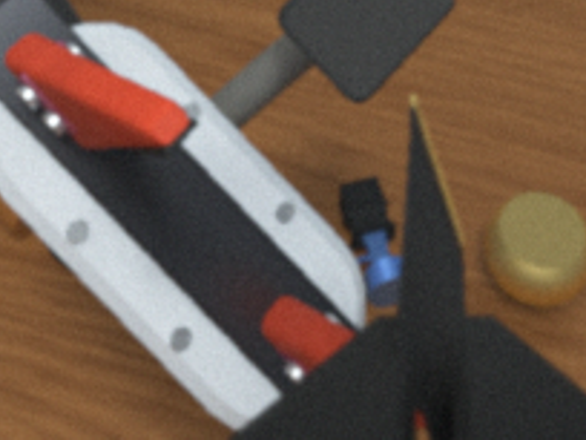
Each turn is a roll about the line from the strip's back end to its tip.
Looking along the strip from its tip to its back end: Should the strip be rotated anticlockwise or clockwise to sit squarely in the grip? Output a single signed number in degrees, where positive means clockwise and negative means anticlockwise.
-18.7
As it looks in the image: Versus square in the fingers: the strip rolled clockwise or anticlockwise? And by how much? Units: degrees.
18.7° anticlockwise
